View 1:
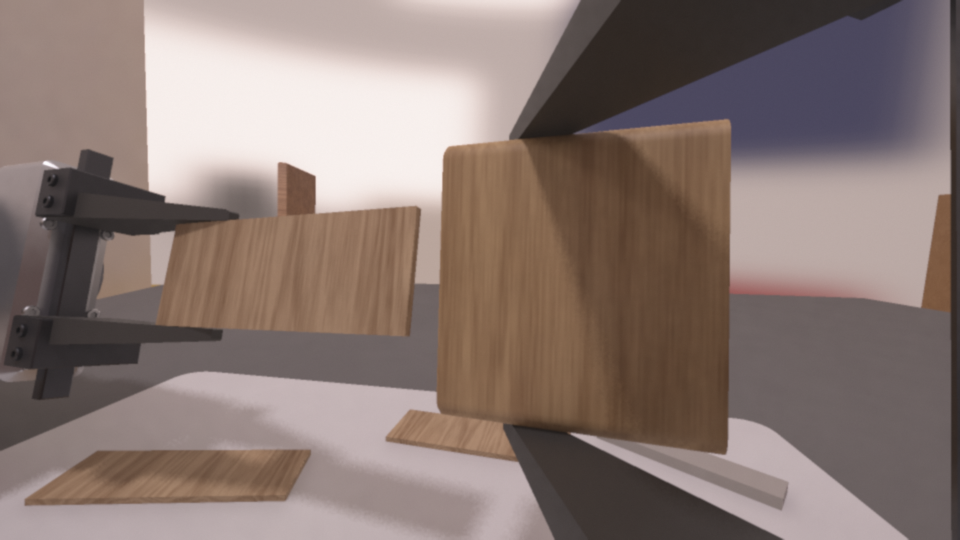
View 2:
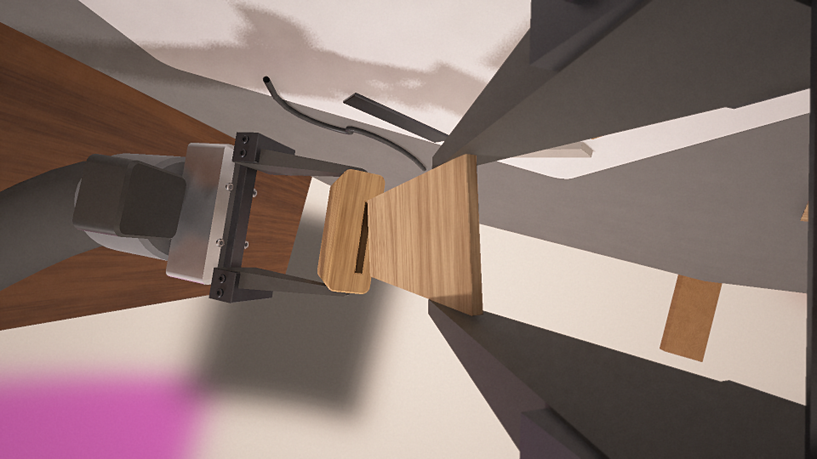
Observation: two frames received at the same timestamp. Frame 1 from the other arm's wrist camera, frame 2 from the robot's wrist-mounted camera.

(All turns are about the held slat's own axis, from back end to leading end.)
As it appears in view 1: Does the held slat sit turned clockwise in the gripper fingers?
Yes
